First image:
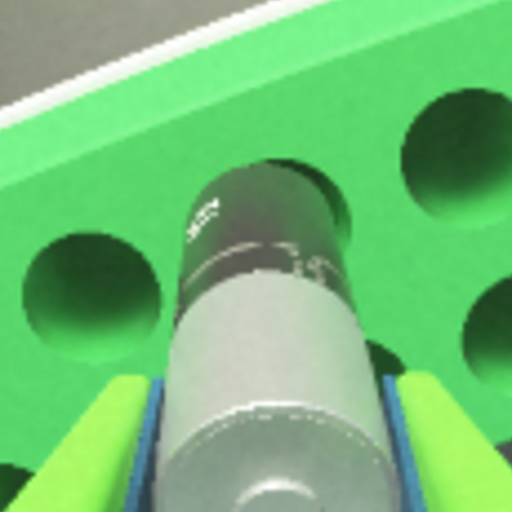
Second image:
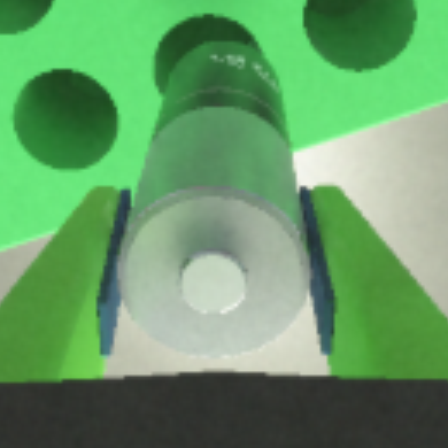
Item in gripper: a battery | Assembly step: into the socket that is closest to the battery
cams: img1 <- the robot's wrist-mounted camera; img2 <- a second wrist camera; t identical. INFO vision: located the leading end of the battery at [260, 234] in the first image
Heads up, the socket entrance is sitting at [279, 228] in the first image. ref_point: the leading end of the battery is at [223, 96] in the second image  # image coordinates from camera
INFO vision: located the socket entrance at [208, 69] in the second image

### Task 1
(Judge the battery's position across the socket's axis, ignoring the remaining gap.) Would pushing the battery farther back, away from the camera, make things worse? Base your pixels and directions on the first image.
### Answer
No

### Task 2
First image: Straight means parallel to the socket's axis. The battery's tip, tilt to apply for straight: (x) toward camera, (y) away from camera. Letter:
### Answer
y
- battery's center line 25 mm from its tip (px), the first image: [264, 303]
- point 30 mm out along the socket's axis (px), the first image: [289, 297]
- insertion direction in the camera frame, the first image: [-0.03, -0.40, 0.92]
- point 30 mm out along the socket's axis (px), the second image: [202, 122]
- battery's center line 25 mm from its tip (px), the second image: [221, 141]
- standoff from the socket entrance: 10.0 mm
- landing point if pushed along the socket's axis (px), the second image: [224, 80]
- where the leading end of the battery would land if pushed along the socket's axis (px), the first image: [258, 214]

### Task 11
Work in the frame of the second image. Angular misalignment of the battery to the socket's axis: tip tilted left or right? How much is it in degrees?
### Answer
0°
